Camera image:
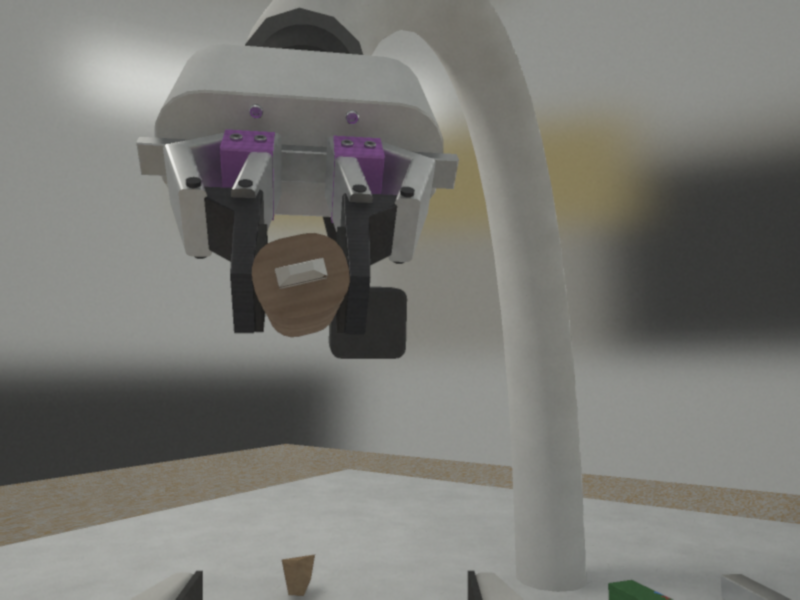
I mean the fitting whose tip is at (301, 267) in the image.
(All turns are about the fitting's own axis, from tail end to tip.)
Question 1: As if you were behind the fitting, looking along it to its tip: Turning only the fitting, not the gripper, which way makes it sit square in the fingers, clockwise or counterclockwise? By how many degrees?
counterclockwise, 14.4°
